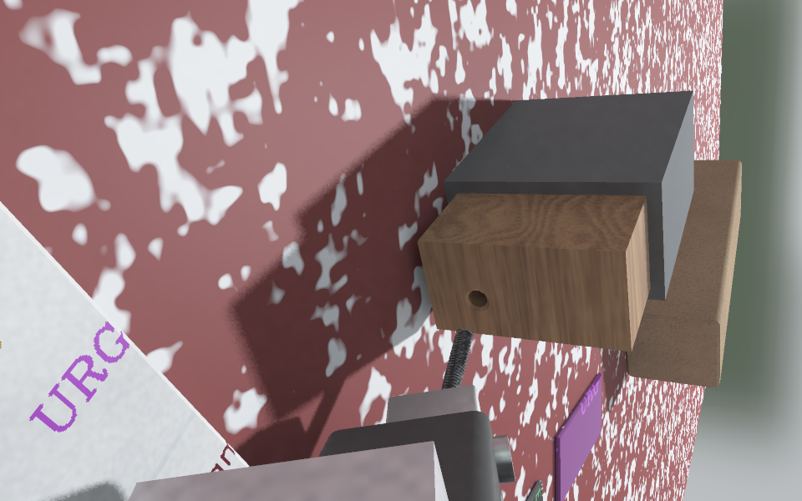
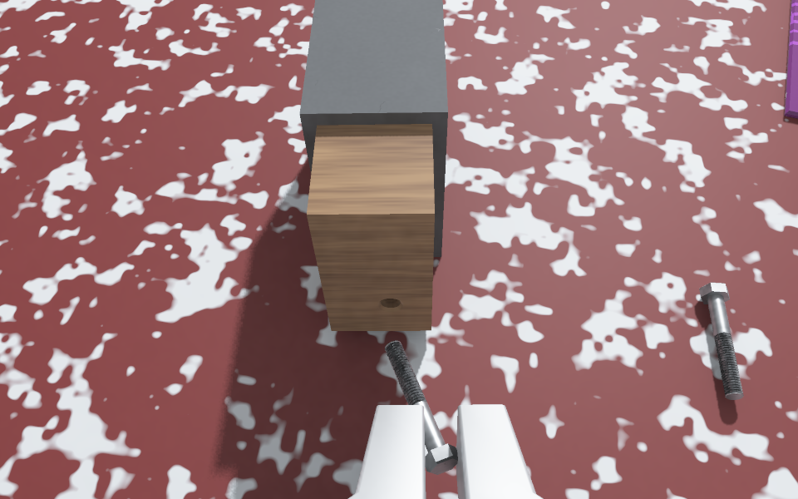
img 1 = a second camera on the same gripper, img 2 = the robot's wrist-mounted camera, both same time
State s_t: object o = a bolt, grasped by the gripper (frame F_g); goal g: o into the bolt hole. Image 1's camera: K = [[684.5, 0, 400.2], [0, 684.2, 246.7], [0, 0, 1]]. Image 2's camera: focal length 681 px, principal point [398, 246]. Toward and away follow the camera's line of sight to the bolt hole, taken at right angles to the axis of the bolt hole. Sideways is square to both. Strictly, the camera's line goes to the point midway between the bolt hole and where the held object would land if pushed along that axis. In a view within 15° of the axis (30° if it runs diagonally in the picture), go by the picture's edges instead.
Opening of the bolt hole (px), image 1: [476, 300]
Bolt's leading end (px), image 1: [465, 332]
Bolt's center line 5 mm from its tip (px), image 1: [458, 359]
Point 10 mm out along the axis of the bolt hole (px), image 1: [455, 335]
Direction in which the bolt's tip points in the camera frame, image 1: [0.28, -0.78, 0.56]
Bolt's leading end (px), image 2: [392, 345]
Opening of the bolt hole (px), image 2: [390, 305]
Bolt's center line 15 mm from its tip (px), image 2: [426, 423]
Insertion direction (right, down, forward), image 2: [0.01, -0.81, 0.59]
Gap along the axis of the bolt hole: 8.4 mm
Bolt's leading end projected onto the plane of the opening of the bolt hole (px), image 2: [393, 302]
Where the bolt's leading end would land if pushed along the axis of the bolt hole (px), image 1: [482, 303]

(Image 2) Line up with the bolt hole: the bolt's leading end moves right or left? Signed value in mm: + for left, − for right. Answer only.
0.5

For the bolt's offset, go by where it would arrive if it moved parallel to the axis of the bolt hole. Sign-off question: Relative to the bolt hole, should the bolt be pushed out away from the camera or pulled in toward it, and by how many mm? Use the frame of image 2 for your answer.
Out away from the camera, 1.0 mm

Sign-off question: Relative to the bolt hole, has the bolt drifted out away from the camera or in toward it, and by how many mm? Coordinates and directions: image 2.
In toward the camera, 1.0 mm

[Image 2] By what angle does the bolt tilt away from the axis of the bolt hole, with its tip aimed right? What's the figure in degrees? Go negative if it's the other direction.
-21

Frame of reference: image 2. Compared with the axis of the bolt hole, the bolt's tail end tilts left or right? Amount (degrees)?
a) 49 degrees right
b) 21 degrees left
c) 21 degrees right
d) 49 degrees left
c

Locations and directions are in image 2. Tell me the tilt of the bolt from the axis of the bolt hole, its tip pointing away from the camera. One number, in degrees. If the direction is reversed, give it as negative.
5

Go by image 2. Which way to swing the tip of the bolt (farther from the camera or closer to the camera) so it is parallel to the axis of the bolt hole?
Closer

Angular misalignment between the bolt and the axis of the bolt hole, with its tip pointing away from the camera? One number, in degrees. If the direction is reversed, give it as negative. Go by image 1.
-16

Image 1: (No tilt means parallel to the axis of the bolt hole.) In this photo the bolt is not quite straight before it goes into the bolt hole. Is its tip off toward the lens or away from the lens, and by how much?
Toward the lens, 16°
